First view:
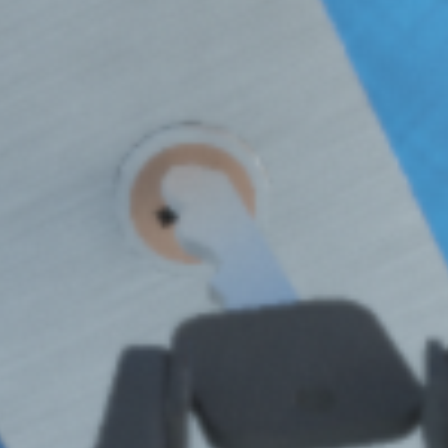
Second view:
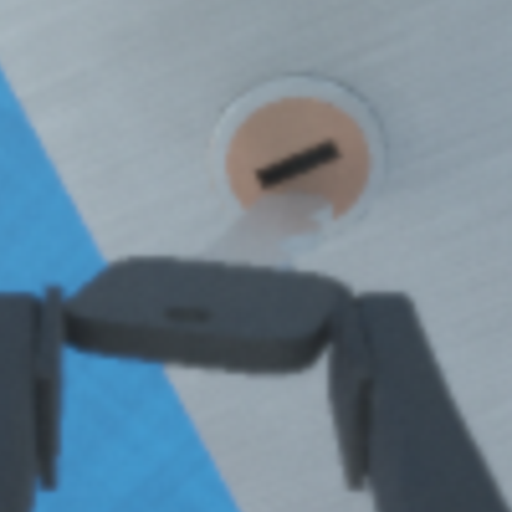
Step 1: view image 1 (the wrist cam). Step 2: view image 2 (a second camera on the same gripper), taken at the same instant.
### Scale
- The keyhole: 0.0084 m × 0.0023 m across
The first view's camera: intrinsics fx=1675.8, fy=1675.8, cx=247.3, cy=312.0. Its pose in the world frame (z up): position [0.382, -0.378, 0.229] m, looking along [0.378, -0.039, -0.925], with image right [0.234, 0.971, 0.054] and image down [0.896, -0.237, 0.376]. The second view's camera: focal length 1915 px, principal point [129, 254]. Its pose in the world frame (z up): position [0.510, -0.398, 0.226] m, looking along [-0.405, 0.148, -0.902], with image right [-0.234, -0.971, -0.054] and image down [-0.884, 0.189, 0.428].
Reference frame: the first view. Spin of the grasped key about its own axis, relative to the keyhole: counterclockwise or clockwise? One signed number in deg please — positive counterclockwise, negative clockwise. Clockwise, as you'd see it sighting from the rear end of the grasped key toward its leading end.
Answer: -26
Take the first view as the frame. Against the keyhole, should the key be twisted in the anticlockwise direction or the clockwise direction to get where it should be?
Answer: anticlockwise
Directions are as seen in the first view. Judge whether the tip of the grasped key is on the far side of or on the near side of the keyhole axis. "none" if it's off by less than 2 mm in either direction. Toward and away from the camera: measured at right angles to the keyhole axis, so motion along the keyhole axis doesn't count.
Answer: near side
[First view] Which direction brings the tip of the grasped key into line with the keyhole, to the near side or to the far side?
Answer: far side
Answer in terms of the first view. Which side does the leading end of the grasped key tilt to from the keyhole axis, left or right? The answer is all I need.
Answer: left
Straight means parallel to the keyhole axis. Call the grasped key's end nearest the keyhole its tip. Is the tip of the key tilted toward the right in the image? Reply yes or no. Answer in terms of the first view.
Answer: no
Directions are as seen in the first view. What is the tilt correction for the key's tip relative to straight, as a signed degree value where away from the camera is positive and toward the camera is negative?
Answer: +11°
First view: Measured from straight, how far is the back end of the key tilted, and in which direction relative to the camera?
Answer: 11°, away from the camera
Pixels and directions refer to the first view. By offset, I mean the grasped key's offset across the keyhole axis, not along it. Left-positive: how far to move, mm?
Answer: -0.9 mm
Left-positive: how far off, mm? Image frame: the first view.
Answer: 0.9 mm
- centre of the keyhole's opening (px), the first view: [192, 203]
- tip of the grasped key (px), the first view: [182, 172]
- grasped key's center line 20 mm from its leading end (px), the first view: [233, 265]
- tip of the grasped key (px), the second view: [307, 202]
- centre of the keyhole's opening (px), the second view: [297, 164]
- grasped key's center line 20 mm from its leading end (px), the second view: [262, 251]
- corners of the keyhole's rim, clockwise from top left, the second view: [253, 171], [333, 137], [342, 157], [263, 190]
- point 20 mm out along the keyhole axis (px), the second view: [303, 253]
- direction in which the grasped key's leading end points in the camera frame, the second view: [0.28, -0.24, 0.93]
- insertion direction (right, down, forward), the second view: [0.05, -0.43, 0.90]
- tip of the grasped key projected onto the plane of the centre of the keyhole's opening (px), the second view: [307, 200]
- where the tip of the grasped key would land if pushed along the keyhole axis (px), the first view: [182, 171]
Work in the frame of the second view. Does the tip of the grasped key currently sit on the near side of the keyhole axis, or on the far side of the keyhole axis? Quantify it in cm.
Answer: 0.38 cm to the far side
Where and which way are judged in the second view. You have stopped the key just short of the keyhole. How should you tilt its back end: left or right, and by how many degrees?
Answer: Right, 12°
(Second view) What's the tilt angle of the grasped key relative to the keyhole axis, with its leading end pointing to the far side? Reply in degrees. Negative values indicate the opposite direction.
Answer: 12
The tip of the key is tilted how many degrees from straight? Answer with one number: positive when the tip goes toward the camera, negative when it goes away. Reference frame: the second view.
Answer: -12°
